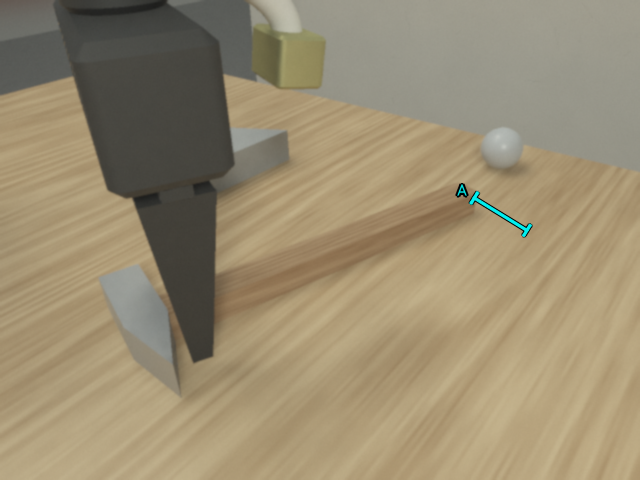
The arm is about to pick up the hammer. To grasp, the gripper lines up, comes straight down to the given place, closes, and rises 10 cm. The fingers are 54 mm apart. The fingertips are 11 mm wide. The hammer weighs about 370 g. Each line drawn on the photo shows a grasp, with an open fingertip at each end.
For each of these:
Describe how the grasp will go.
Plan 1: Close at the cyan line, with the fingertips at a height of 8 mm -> A finger hits the hammer on the way in.
